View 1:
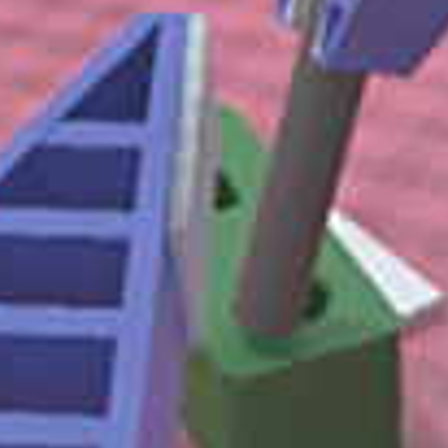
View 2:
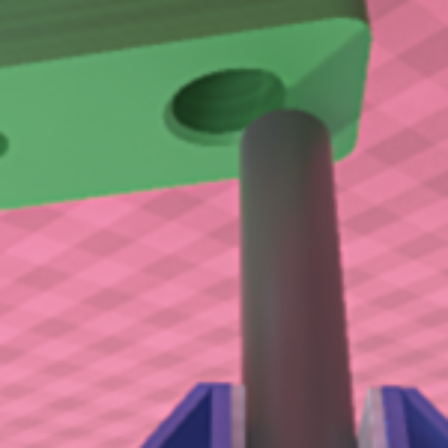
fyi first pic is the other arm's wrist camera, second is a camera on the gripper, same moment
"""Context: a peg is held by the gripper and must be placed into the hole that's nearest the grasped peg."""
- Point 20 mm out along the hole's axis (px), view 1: (282, 203)
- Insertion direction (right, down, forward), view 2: [-0.08, -0.95, 0.31]
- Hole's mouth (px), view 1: (287, 295)
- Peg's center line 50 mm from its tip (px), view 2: (298, 434)
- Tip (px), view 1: (264, 317)
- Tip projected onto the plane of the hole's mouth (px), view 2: (282, 132)
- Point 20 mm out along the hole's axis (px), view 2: (247, 243)
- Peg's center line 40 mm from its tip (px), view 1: (321, 105)
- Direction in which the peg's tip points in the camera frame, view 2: [0.07, -0.79, 0.61]
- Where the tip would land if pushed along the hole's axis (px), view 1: (265, 328)
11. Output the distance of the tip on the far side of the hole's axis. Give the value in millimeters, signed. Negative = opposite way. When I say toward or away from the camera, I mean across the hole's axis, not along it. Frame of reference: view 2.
7.8
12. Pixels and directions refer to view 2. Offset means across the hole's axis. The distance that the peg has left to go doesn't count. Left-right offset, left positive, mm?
-6.6 mm
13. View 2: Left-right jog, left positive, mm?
6.6 mm
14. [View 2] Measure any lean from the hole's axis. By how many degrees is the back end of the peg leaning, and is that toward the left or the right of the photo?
4°, toward the left.
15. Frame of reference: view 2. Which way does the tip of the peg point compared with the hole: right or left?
Right
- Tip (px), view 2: (285, 147)
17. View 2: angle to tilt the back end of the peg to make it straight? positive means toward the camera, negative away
-21°
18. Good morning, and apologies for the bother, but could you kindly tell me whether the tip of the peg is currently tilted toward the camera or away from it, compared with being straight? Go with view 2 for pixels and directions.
Away
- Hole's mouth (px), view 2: (229, 109)
